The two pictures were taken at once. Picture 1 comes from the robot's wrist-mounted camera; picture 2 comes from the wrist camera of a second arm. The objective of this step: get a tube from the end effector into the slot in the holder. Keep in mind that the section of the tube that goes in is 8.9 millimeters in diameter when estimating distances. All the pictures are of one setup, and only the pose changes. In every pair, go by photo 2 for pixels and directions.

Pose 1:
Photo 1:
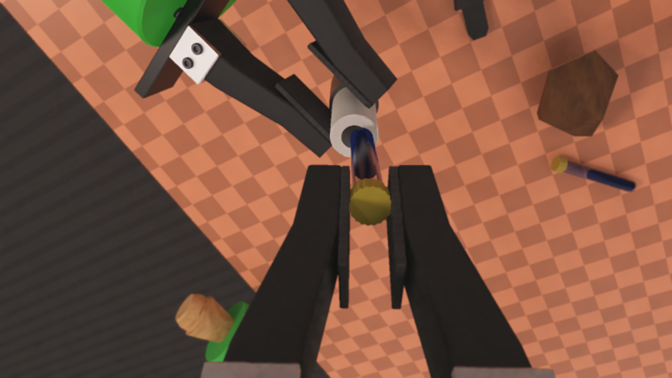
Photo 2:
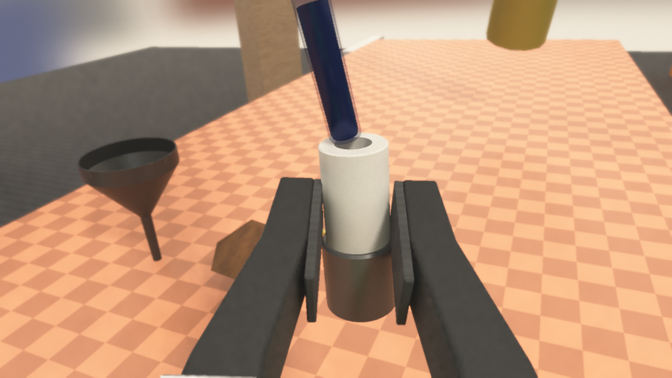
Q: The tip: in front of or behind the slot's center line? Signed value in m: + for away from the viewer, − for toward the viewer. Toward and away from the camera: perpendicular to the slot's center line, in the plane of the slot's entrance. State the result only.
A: 0.002
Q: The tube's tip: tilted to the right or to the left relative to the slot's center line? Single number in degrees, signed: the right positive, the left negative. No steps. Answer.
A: 10
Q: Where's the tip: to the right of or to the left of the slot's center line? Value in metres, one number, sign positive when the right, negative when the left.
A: -0.002
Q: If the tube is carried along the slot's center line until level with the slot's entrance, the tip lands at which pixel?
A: [346, 140]

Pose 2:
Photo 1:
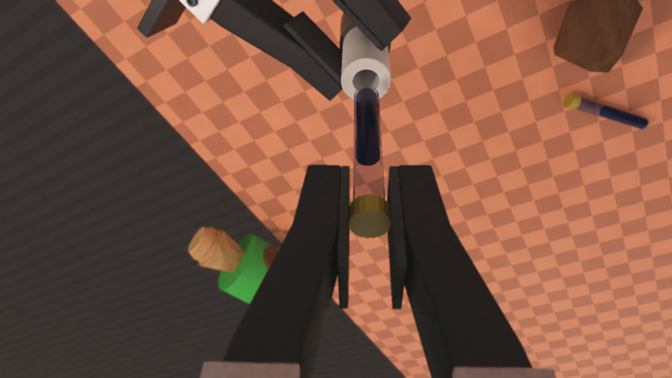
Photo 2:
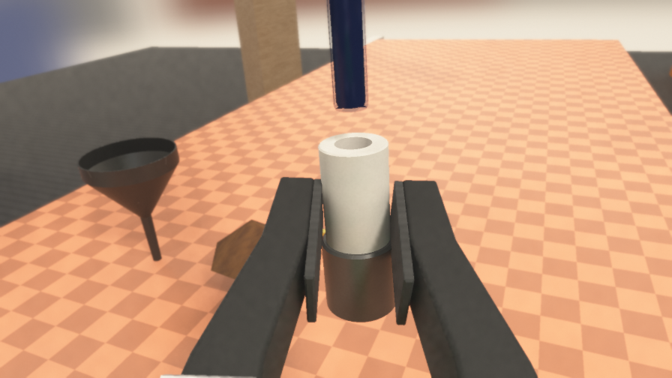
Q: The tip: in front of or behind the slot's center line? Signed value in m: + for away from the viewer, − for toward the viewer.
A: 0.000
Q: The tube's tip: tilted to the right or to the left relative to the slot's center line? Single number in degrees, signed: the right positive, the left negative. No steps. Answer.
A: 0
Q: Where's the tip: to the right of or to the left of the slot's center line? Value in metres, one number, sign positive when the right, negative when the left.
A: 0.000
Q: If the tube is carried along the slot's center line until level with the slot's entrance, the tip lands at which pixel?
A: [353, 143]
